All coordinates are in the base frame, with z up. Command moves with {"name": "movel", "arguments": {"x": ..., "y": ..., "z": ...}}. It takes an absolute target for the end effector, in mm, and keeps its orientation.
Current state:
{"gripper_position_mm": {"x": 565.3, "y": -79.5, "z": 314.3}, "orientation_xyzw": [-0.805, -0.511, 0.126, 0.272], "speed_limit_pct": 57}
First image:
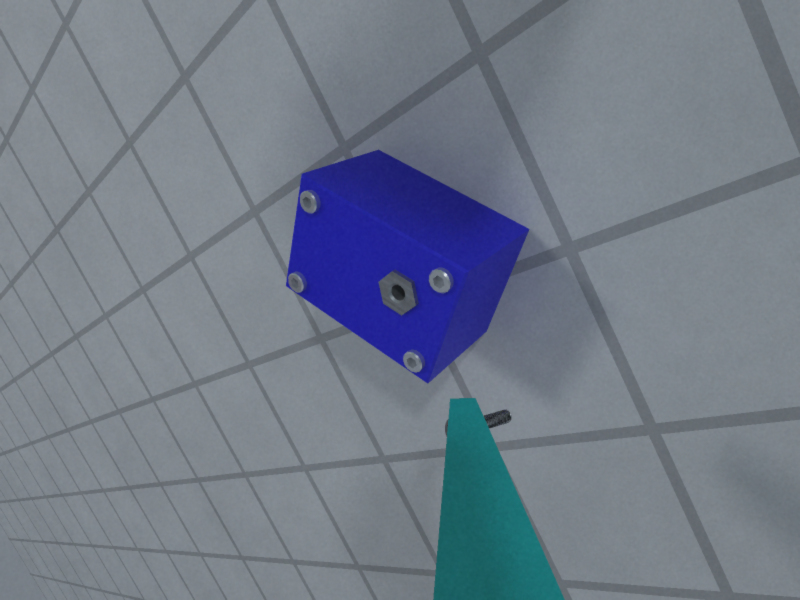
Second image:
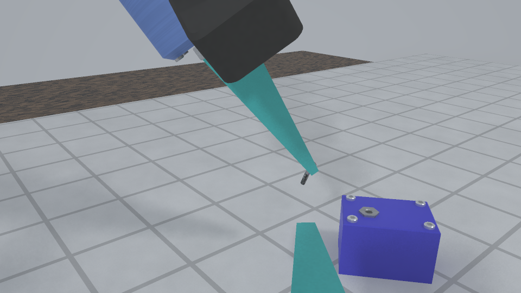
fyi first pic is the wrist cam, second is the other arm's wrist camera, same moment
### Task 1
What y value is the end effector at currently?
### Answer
-79.5 mm
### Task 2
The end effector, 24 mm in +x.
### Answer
{"name": "movel", "arguments": {"x": 589.3, "y": -79.5, "z": 314.3}}
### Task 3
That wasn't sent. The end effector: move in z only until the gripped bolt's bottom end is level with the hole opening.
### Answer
{"name": "movel", "arguments": {"x": 565.3, "y": -79.5, "z": 299.1}}
